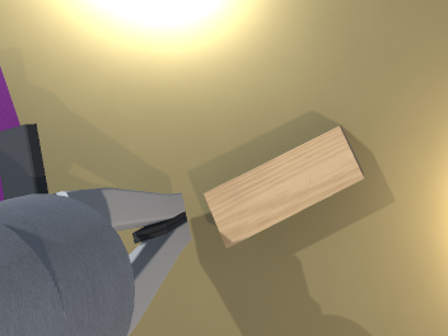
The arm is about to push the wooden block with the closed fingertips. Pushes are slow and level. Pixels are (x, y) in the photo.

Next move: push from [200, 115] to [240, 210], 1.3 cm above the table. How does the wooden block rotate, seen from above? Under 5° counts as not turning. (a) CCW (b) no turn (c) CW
a

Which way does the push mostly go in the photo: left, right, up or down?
down
